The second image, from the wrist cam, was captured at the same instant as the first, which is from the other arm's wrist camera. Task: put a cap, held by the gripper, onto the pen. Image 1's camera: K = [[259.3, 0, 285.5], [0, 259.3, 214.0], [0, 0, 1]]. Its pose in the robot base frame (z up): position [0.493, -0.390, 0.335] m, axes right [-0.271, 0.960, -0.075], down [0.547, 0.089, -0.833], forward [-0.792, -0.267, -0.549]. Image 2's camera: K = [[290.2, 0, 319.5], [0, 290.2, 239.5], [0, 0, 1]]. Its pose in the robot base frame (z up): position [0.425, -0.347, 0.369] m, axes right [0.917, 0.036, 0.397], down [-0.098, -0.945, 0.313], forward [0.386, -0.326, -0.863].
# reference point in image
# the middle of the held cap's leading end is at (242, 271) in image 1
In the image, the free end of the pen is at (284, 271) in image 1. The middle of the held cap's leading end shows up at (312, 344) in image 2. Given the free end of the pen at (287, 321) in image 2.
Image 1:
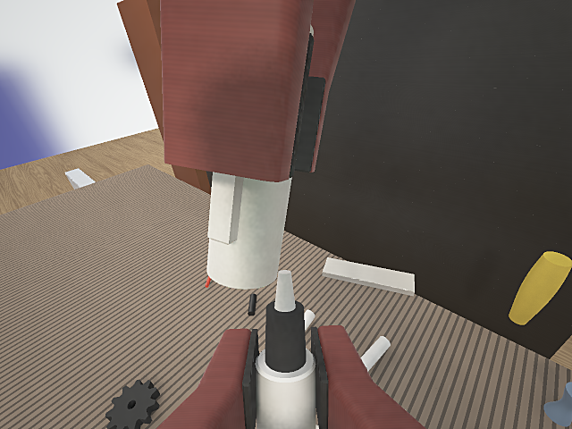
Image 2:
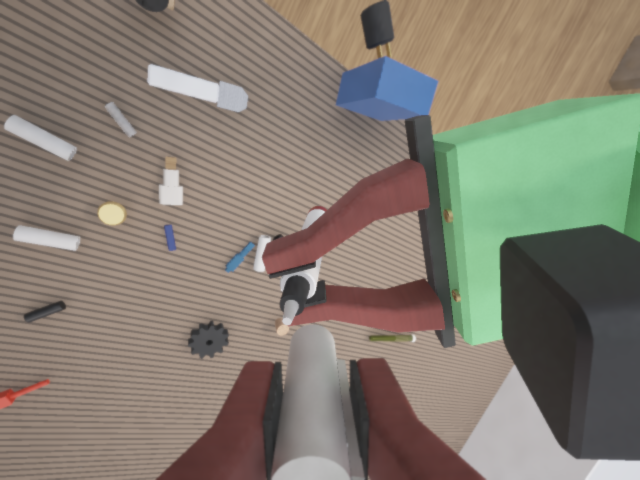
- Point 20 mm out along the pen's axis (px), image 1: (283, 189)
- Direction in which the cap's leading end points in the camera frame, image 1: [-0.14, 0.96, 0.23]
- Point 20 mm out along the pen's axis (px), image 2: (272, 368)
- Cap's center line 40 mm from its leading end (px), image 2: (311, 455)
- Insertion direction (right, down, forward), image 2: [0.09, -0.39, 0.91]
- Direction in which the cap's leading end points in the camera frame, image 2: [-0.02, -0.22, 0.98]
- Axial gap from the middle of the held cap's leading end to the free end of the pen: 0.0022 m
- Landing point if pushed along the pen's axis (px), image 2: (313, 339)
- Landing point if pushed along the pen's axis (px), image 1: (242, 281)
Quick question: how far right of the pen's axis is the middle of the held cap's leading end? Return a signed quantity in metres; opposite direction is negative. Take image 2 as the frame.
0.0101
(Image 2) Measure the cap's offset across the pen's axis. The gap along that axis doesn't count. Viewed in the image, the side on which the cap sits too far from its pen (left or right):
Right
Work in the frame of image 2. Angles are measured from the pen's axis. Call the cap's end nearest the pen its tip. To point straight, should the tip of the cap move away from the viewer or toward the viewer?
toward
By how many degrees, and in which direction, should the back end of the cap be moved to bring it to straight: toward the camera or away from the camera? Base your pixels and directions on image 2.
12°, away from the camera
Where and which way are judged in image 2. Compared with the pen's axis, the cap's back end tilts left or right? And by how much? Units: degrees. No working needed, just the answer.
Right, 4 degrees
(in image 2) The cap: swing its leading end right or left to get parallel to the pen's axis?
Right
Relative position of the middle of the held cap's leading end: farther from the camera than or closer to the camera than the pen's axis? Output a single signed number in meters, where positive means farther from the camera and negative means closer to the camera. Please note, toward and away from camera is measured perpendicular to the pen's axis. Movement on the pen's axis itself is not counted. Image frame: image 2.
0.0051
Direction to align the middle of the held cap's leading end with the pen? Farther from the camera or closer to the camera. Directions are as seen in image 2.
Closer
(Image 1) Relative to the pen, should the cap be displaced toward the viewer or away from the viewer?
Away from the viewer
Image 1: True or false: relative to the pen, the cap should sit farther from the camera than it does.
True
